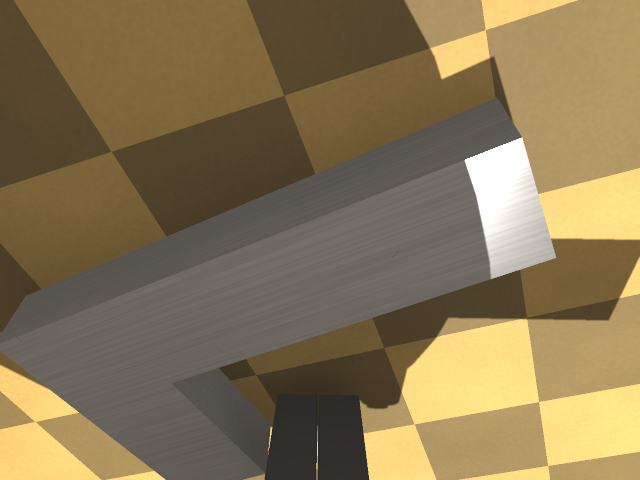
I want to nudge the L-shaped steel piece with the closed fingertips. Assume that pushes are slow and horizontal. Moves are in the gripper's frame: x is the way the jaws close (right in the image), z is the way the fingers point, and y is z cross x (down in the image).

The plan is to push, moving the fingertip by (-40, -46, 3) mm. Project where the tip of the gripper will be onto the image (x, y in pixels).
(77, 254)

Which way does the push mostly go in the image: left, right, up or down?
left

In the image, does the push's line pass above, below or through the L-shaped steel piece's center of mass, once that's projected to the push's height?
Below it

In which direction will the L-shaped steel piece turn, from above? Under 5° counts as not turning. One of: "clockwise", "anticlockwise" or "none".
clockwise

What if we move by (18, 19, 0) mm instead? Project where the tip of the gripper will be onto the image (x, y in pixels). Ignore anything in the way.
(391, 464)
